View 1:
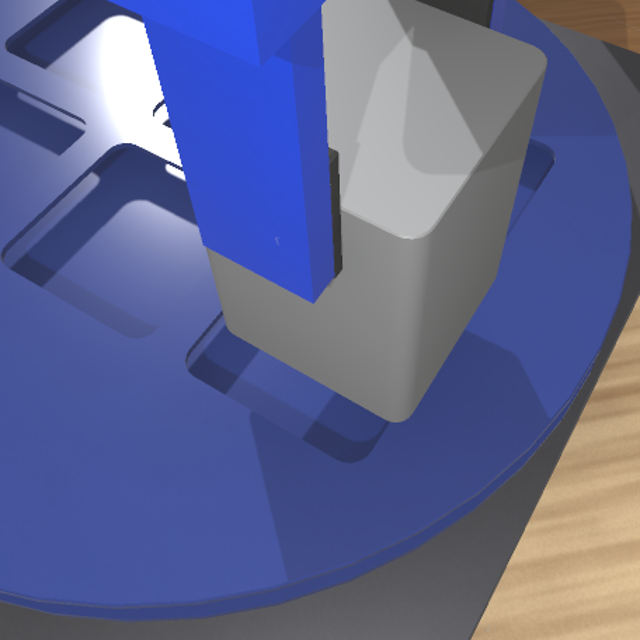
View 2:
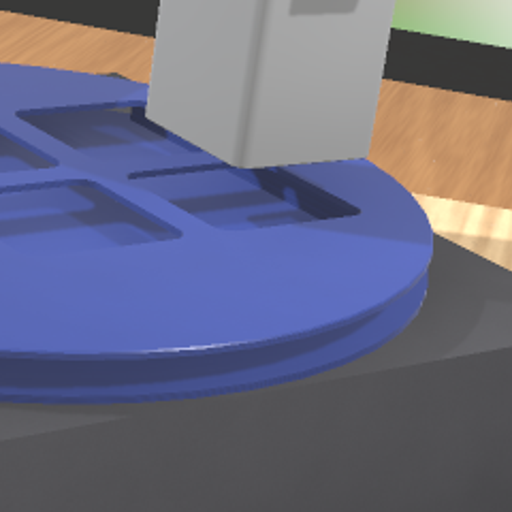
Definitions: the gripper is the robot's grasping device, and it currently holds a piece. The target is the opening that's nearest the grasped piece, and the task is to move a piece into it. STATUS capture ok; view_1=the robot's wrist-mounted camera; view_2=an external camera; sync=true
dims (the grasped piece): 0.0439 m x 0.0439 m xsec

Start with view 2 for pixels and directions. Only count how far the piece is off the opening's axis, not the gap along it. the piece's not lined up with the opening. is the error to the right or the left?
to the right
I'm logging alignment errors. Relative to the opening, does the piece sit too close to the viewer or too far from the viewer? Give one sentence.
It sits too far from the viewer.
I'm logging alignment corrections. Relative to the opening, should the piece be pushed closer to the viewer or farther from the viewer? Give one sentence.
It should be pushed closer to the viewer.
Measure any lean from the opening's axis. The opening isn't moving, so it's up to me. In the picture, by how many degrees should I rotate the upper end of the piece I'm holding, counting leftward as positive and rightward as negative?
2°
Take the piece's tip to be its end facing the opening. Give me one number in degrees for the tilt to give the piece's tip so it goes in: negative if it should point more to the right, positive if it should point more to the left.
-2°
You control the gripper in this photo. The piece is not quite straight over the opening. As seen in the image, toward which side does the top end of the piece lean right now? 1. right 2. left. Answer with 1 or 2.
1
